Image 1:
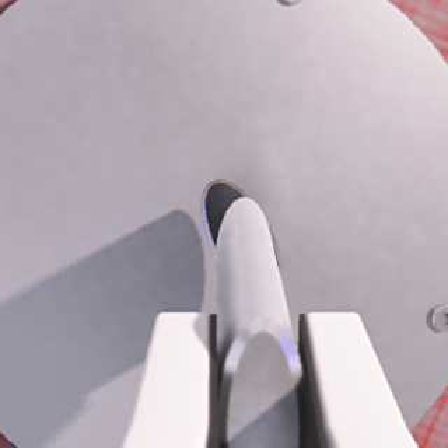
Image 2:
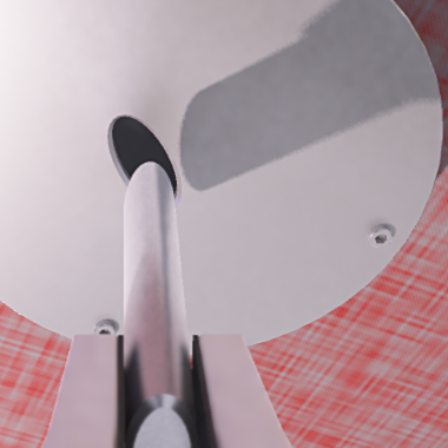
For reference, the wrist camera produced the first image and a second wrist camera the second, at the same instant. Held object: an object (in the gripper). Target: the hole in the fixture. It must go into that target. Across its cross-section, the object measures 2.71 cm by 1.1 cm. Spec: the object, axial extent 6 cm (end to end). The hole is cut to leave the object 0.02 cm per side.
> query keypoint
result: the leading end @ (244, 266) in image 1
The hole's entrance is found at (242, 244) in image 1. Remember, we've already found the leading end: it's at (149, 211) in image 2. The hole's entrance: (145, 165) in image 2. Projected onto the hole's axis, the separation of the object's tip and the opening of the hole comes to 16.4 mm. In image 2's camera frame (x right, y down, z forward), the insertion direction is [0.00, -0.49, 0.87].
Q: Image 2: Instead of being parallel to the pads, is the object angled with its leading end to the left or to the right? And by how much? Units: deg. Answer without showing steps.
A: 0°
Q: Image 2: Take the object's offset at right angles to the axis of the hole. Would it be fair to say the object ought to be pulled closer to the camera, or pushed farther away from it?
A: pulled
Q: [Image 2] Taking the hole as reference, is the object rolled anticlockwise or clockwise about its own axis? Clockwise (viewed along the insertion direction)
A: Clockwise
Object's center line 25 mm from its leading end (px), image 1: (250, 318)
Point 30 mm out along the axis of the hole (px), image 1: (248, 297)
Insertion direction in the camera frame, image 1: [0.00, -0.08, 1.00]
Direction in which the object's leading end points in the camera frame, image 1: [0.00, -0.08, 1.00]
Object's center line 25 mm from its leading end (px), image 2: (153, 293)
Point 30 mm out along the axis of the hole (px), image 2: (149, 249)
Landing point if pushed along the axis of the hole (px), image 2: (146, 168)
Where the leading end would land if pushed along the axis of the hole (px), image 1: (241, 240)
